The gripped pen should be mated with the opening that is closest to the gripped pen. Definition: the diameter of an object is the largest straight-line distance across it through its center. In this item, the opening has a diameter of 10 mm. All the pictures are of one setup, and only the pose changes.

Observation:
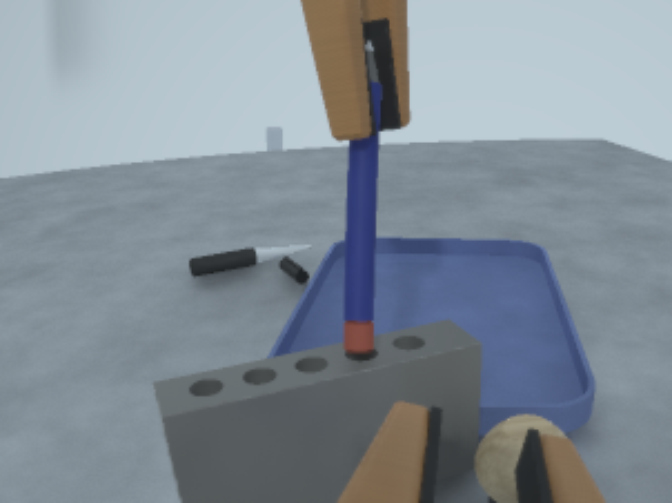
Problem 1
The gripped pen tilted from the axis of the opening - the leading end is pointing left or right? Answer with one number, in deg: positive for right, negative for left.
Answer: -3.3

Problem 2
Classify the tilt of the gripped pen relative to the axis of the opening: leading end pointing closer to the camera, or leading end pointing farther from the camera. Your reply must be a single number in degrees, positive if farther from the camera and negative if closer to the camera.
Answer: -20.0

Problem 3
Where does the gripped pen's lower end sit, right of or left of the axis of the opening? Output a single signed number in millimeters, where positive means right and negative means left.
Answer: -1

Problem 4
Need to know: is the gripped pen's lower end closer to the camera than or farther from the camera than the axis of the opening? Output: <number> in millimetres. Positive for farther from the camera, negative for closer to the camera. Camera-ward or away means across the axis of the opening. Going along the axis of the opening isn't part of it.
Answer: -4
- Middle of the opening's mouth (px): (361, 353)
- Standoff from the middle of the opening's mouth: 2 mm

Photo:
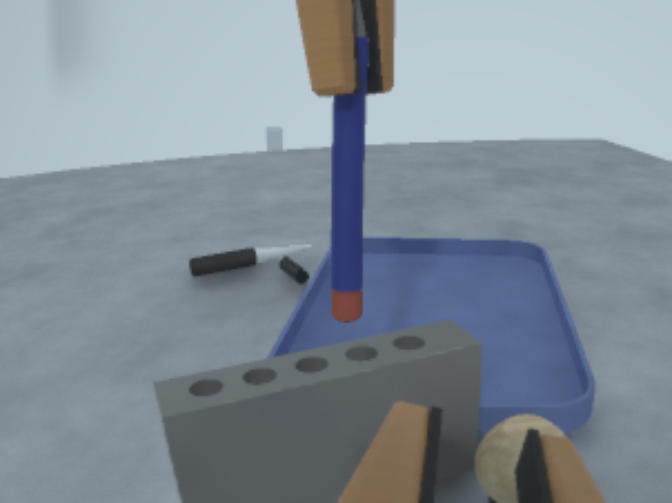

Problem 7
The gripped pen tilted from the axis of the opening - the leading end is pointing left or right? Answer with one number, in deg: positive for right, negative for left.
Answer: -2.3

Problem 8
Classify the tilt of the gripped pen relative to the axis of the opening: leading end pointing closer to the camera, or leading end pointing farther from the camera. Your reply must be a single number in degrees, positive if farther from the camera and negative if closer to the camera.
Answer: -3.6

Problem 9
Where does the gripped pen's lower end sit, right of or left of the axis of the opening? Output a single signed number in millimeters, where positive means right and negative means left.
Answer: -4

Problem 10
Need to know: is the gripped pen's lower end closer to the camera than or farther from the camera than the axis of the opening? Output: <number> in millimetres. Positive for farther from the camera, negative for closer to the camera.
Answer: -1
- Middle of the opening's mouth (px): (361, 353)
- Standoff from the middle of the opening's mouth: 12 mm

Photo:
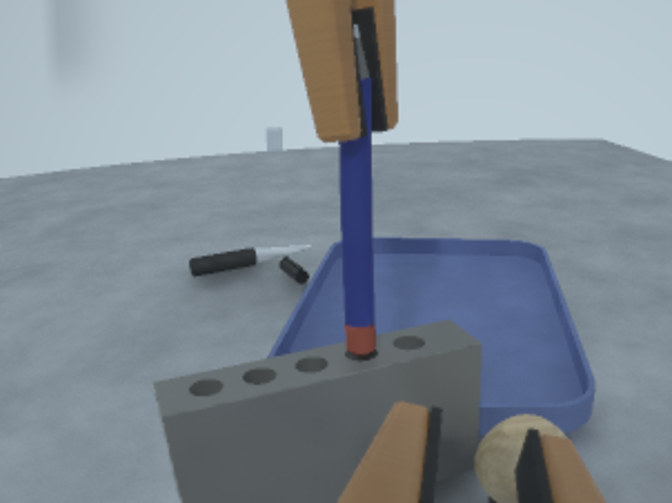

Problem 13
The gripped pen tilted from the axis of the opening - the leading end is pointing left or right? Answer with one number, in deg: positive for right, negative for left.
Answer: 0.0

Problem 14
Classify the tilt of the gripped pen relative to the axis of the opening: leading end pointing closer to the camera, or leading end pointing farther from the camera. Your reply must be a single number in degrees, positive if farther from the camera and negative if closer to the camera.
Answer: 0.0

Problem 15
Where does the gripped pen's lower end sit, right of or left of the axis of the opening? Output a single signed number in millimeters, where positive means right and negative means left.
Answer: 0

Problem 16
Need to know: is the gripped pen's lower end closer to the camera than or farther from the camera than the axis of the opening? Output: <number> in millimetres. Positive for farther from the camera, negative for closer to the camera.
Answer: 0
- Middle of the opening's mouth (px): (361, 353)
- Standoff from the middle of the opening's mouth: 1 mm
